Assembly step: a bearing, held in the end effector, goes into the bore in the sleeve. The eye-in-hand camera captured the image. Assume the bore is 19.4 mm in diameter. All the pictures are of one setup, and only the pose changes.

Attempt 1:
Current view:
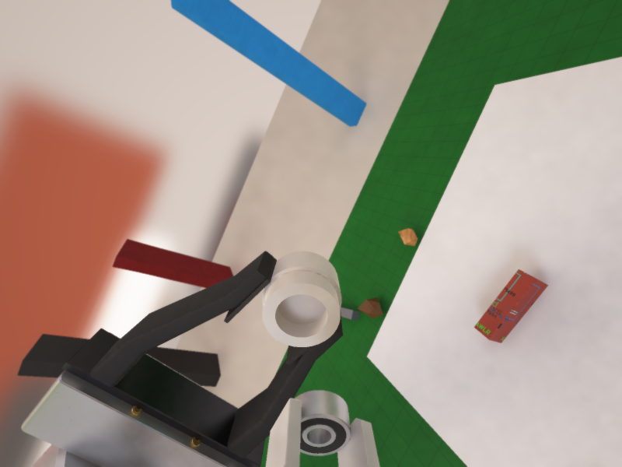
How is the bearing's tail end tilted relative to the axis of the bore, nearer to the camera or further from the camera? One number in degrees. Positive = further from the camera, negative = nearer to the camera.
1
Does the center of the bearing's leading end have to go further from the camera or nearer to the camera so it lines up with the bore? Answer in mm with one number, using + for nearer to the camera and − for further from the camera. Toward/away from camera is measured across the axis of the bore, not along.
18.1
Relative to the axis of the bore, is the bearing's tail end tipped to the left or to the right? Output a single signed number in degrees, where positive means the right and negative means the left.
0
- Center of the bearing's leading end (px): (318, 411)
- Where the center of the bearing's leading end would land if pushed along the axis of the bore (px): (316, 354)
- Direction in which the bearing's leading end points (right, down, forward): [0.00, -0.38, 0.93]

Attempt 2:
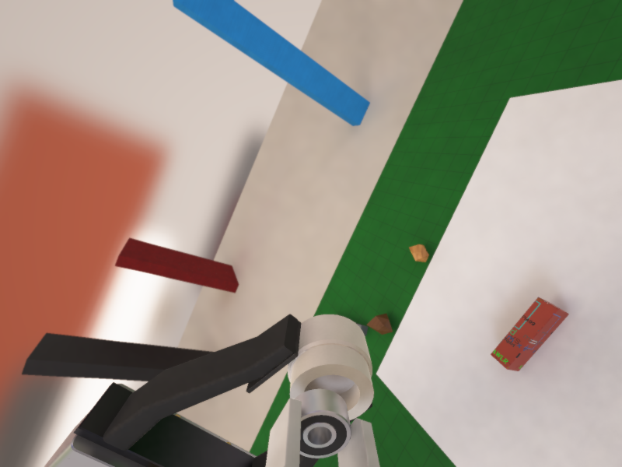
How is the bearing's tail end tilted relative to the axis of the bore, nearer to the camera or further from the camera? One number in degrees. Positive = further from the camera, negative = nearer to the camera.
-5
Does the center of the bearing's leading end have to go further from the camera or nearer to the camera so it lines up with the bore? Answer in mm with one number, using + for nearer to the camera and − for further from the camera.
-2.5
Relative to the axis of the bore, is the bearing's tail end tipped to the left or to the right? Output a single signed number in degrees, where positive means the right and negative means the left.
3
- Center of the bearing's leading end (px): (317, 412)
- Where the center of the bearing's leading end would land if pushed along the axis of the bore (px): (317, 391)
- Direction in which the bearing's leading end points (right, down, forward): [-0.05, -0.29, 0.95]

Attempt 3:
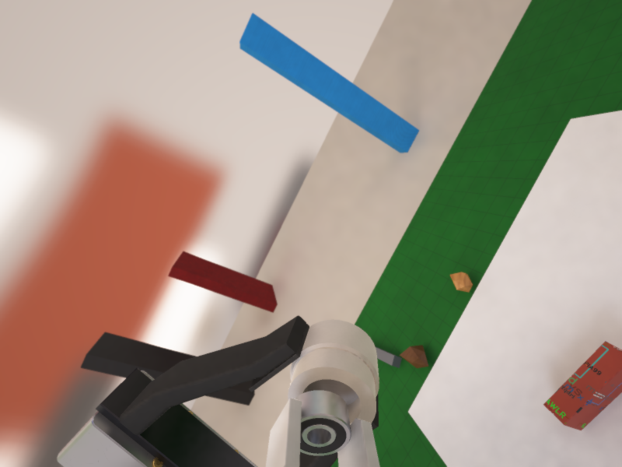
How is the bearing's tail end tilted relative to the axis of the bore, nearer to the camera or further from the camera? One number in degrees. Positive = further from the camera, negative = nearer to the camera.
4
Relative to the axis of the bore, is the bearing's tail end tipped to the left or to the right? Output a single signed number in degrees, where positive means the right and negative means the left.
10
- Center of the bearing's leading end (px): (318, 411)
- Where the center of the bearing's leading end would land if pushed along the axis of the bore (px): (319, 401)
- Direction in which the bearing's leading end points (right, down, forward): [0.00, -0.38, 0.93]

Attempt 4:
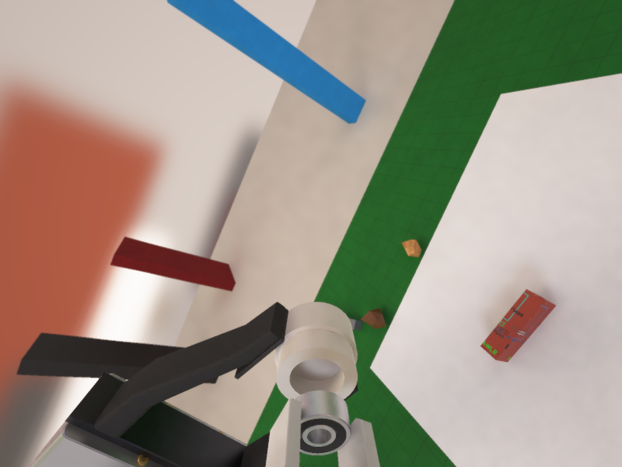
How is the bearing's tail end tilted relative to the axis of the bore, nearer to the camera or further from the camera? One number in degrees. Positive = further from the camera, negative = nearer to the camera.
1
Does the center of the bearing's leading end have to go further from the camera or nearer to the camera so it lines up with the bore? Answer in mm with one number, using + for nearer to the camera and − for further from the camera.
0.3
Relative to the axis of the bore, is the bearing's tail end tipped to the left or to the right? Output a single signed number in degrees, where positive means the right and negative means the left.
1
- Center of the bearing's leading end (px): (317, 411)
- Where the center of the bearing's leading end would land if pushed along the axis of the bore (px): (316, 379)
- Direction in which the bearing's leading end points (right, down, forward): [-0.03, -0.39, 0.92]

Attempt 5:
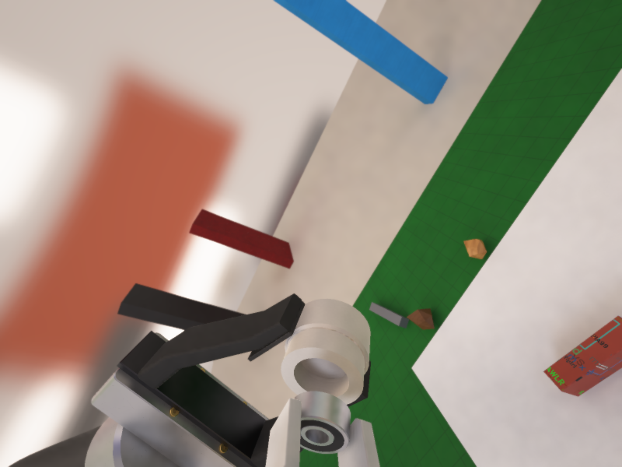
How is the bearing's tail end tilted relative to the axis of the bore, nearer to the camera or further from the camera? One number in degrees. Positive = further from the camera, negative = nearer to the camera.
1
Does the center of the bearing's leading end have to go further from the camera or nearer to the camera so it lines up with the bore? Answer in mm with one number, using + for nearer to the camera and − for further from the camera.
1.7
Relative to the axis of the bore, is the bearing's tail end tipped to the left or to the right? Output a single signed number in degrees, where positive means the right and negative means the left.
3
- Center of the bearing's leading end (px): (320, 410)
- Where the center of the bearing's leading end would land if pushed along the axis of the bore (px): (326, 383)
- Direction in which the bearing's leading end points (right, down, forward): [0.18, -0.45, 0.88]

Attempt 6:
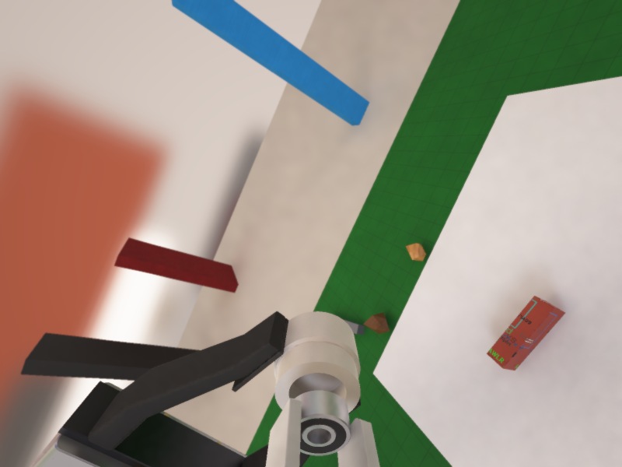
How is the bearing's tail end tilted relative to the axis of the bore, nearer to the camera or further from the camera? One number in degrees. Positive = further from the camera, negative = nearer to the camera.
0
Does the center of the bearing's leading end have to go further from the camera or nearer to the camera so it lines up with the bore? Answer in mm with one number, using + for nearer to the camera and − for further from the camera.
-0.2
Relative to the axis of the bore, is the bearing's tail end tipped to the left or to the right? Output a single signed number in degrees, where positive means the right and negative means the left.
0
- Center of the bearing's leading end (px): (318, 411)
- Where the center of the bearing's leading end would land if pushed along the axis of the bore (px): (317, 393)
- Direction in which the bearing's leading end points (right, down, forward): [0.00, -0.38, 0.92]

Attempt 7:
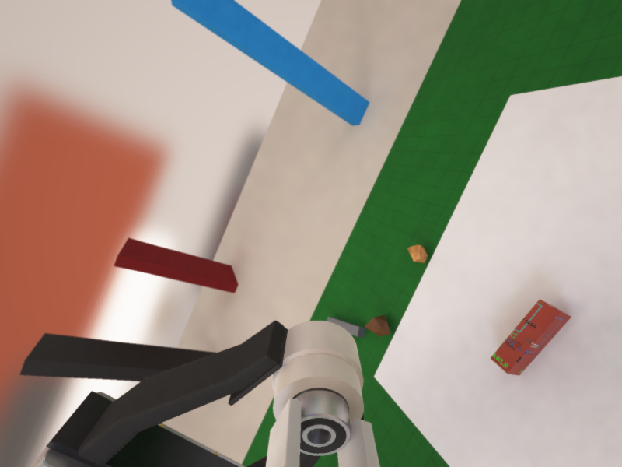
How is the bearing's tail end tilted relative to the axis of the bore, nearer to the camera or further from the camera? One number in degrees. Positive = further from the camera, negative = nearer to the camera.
0
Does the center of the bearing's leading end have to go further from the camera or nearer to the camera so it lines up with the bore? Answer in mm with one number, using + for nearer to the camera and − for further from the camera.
0.0
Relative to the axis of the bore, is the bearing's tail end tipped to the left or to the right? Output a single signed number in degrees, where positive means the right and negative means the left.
0
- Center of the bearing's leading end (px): (318, 411)
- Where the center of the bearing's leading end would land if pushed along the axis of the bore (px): (318, 409)
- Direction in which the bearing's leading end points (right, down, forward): [0.00, -0.38, 0.93]

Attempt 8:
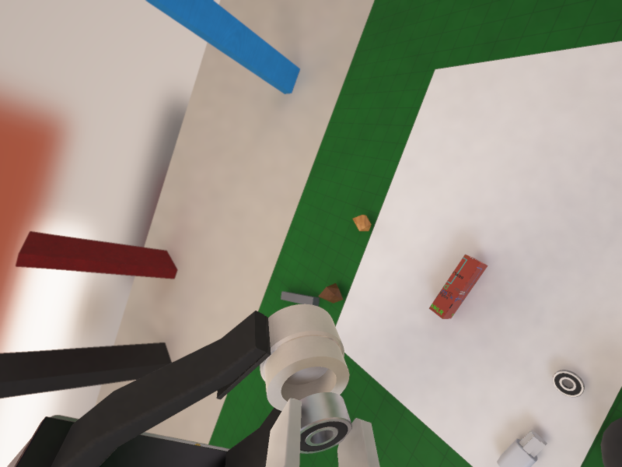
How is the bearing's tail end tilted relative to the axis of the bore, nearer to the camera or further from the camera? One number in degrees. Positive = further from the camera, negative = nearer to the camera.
2
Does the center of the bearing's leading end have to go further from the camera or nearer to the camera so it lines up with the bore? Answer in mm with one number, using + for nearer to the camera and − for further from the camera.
-0.2
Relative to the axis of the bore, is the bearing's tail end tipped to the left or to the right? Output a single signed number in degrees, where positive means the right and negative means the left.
0
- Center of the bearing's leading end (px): (315, 410)
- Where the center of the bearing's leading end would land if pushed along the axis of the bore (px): (309, 385)
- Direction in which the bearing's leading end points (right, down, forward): [-0.23, -0.49, 0.84]
